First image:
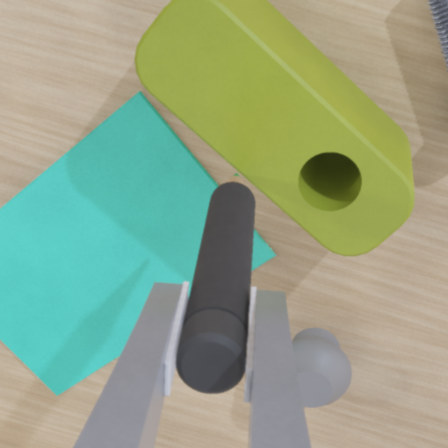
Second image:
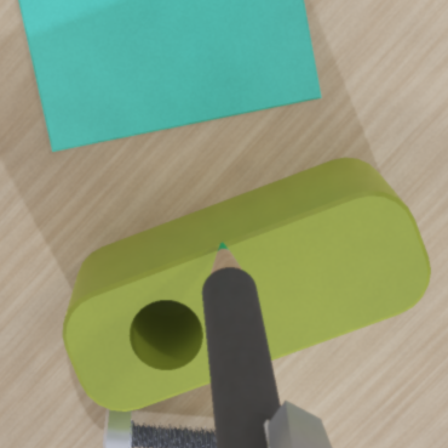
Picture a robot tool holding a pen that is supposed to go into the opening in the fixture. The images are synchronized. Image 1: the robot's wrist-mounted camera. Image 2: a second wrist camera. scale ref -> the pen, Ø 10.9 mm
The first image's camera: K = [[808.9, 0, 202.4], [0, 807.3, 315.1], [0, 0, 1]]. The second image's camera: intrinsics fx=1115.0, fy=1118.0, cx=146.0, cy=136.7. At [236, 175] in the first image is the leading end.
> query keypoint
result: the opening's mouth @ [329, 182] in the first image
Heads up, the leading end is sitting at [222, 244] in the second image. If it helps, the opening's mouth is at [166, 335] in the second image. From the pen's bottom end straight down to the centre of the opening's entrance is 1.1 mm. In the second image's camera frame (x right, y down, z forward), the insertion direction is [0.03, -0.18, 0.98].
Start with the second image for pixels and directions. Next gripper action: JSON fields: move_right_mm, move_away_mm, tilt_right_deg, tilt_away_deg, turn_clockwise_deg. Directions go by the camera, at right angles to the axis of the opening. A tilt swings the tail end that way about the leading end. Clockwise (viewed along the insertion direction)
{"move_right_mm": -13.1, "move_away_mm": 20.4, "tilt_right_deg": -1, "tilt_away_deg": -8, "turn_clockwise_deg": 0}
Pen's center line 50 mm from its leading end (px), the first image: [226, 245]
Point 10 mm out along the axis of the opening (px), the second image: [165, 351]
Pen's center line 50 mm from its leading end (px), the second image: [239, 361]
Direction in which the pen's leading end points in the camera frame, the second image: [0.00, -0.31, 0.95]
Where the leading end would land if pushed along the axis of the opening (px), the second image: [222, 243]
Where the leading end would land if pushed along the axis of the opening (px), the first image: [237, 173]
